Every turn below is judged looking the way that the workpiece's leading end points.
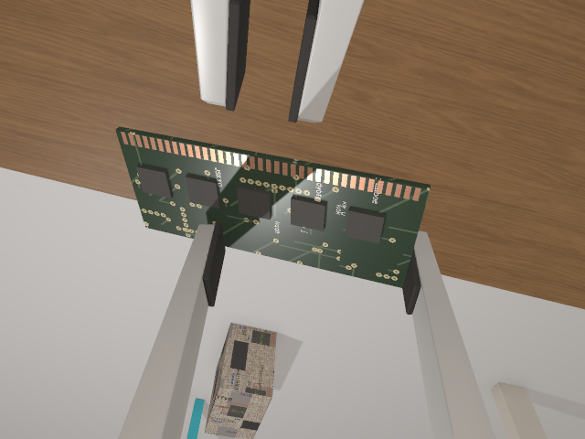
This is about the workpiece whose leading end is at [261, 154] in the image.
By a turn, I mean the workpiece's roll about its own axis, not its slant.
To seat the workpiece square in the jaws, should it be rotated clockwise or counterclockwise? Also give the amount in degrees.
clockwise, 14.4 deg
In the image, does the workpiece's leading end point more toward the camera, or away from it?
toward
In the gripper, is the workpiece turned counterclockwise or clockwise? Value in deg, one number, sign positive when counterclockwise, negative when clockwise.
+14.4
